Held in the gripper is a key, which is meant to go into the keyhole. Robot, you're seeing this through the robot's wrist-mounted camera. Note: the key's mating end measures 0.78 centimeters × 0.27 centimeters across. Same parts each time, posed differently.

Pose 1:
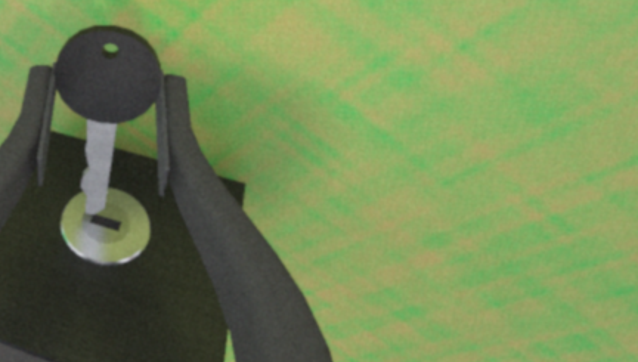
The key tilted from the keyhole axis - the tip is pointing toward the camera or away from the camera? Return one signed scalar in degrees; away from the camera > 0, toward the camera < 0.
-9.1
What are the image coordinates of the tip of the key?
[90, 210]
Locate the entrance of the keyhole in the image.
[105, 222]

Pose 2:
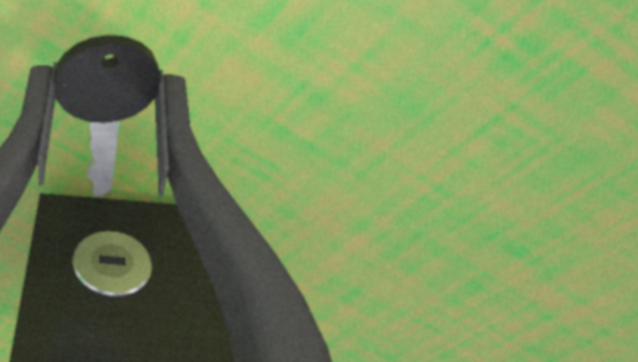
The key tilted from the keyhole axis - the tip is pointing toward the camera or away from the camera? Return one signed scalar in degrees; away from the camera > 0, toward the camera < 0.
+10.8
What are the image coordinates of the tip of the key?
[97, 192]
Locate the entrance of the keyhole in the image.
[112, 260]

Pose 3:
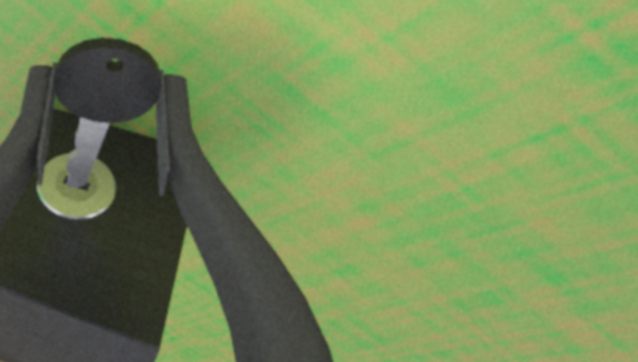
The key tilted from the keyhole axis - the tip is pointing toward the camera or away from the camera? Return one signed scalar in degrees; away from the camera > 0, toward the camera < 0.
+2.2
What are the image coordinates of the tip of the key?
[71, 183]
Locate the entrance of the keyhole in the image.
[76, 183]

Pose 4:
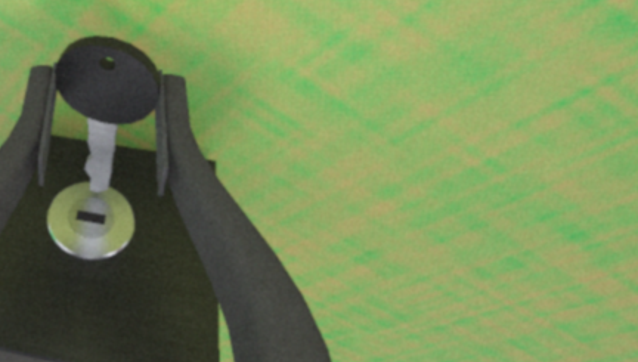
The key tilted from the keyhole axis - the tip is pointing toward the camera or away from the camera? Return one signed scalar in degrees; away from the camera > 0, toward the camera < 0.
+1.5
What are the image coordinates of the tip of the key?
[95, 187]
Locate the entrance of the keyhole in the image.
[91, 217]

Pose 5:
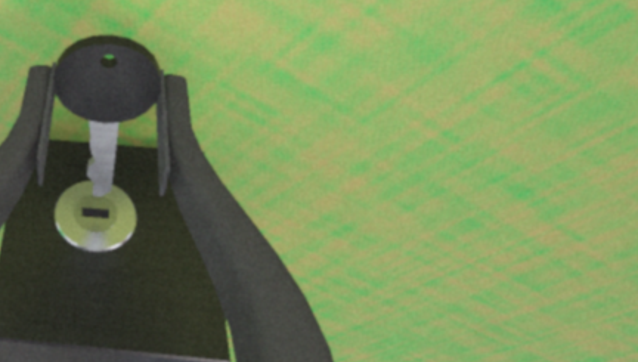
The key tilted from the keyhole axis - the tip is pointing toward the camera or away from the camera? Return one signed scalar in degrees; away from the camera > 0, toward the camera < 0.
0.0
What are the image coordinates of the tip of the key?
[97, 192]
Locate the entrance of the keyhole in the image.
[95, 213]

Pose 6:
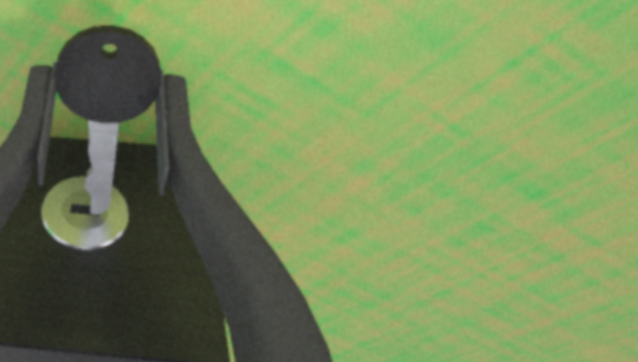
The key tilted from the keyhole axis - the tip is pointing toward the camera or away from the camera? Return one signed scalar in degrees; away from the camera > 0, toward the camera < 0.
-8.0
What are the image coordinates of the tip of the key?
[95, 210]
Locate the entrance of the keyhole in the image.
[85, 209]

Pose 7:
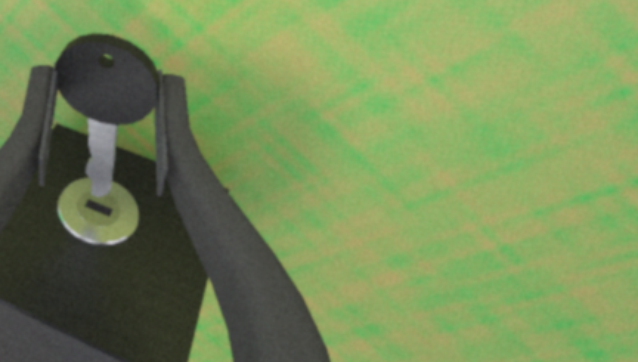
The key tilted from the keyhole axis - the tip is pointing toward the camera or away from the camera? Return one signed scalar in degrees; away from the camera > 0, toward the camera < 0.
+5.0
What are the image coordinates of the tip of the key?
[96, 192]
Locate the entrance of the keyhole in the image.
[98, 207]

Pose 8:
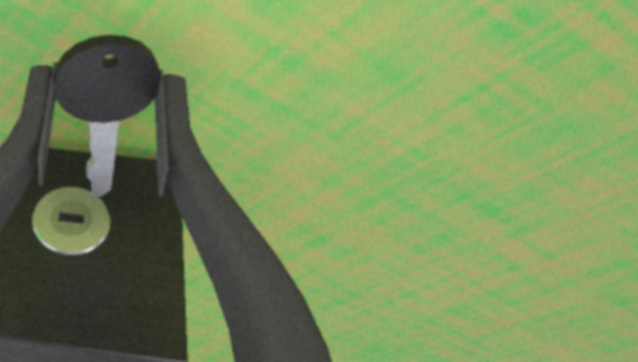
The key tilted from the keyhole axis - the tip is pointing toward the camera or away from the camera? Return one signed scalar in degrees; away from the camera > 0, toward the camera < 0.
-0.1
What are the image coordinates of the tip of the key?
[96, 192]
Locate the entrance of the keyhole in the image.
[71, 218]
